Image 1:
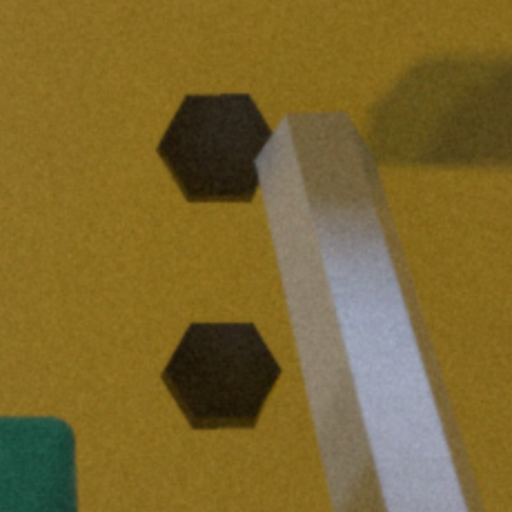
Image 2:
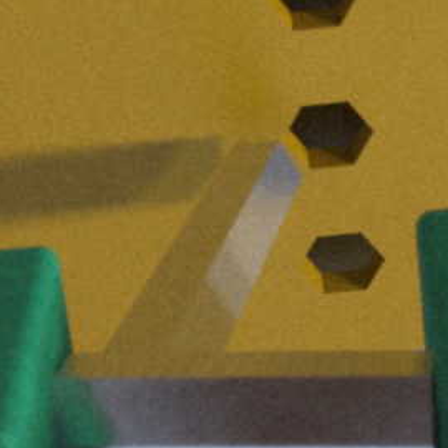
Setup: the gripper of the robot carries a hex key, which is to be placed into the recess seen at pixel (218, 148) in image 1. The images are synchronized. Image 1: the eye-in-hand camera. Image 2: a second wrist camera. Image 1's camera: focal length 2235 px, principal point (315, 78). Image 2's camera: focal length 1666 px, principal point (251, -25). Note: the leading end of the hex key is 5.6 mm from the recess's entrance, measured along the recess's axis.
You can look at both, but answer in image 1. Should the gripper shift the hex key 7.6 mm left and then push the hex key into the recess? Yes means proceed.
No. Tilt the hex key's tail end 8° left and 23° up in the image, pivoting on its tip. Then make that move, and push it straight in.
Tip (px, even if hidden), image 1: (313, 154)
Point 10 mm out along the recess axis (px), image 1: (212, 166)
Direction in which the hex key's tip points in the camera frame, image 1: [-0.14, -0.48, 0.87]
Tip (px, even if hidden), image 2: (261, 176)
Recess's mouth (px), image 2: (328, 135)
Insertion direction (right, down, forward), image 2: [-0.03, -0.52, 0.85]
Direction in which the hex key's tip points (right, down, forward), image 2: [0.16, -0.16, 0.97]
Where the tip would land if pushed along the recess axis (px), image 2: (259, 144)
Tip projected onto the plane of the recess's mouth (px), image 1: (313, 144)
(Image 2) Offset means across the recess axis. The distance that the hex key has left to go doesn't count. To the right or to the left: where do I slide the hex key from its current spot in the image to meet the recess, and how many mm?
To the right, 7.6 mm
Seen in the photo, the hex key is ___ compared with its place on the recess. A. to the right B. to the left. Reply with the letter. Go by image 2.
B
